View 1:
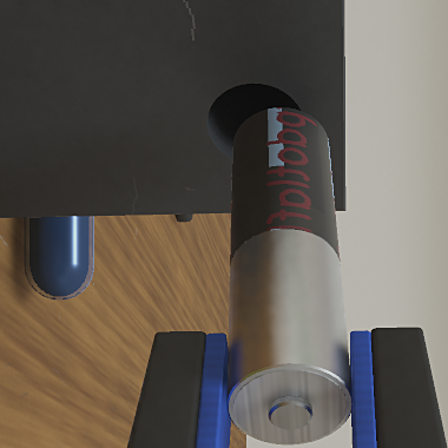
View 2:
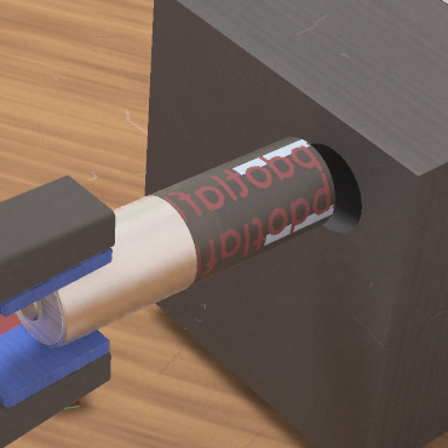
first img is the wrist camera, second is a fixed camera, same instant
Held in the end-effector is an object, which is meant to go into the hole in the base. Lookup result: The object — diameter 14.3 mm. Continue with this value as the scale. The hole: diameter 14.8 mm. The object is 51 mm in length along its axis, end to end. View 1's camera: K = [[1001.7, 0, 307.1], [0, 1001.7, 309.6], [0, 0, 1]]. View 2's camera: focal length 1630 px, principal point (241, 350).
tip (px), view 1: (280, 147)
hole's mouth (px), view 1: (255, 125)
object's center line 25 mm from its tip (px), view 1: (284, 260)
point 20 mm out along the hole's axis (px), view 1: (249, 208)
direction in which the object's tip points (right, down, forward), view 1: [-0.04, -0.70, 0.71]
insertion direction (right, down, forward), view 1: [0.00, -0.70, 0.71]
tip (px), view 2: (304, 181)
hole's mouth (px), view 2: (328, 188)
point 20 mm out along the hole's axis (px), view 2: (230, 236)
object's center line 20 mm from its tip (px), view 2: (203, 225)
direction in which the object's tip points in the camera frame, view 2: [0.75, -0.38, 0.54]
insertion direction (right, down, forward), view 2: [0.76, -0.41, 0.51]
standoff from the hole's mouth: 5.7 mm
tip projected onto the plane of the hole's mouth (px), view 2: (331, 168)
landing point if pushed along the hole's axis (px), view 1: (281, 125)
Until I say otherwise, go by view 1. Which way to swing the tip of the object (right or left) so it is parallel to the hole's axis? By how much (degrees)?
2.6° right
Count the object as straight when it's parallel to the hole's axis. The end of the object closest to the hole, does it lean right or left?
It leans left.
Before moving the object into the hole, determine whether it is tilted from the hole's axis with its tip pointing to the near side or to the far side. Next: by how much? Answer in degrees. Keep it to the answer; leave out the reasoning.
0.0°
